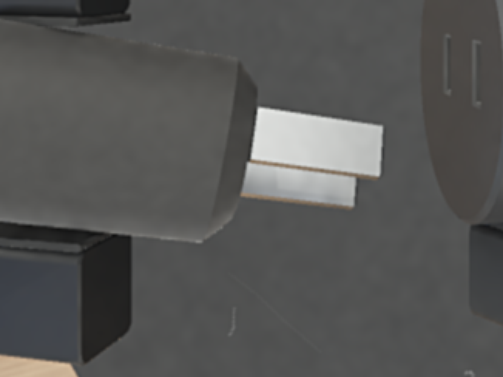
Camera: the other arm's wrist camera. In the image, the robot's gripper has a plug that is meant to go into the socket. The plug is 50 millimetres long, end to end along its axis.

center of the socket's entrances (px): (460, 69)
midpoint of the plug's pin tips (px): (369, 169)
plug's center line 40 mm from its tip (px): (33, 124)
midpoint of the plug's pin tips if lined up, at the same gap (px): (371, 71)
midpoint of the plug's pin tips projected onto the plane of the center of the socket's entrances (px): (457, 165)
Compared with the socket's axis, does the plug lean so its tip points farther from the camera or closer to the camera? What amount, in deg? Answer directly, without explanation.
farther, 2°
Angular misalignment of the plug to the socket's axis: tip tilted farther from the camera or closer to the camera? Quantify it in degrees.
farther, 2°
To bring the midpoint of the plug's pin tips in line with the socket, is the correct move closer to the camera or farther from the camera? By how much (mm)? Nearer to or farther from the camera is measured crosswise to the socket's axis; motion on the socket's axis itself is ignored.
closer, 3.4 mm
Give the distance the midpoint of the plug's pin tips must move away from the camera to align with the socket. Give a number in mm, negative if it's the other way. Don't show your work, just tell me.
-3.4
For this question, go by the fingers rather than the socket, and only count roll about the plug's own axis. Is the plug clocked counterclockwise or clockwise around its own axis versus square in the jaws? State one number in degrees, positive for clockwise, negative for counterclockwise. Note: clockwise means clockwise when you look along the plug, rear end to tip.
-31
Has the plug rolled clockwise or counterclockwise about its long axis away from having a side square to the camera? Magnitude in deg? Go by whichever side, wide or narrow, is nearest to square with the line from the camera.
counterclockwise, 20°
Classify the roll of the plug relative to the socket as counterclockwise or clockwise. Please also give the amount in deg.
counterclockwise, 30°
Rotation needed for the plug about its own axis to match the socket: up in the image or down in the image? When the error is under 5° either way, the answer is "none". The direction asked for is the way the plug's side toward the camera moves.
down
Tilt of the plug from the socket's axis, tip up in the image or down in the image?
down
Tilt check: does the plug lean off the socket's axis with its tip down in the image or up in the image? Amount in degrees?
down, 11°
